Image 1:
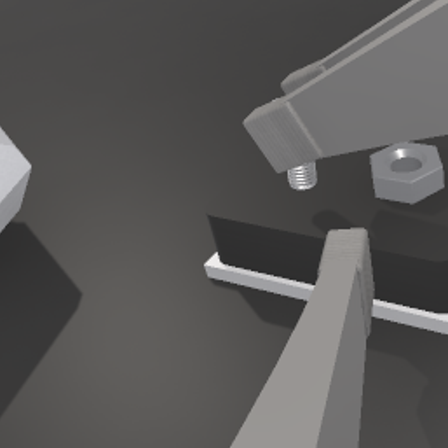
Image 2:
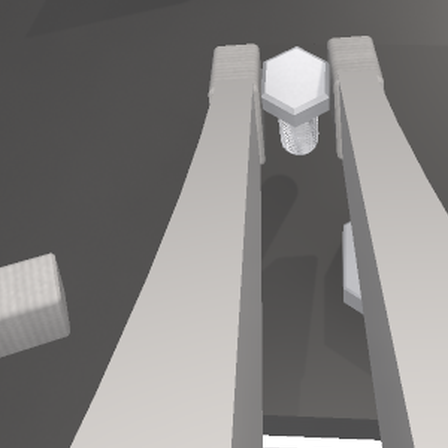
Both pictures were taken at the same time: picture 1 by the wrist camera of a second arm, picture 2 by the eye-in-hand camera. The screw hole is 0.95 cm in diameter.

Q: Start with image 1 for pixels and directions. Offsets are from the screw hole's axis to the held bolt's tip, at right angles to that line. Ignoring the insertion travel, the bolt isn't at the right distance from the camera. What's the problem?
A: It's too close to the camera.
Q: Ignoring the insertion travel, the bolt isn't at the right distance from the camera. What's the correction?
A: Move it farther from the camera.
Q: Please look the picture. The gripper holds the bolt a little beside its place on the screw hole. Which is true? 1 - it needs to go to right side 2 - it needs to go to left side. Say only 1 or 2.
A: 1
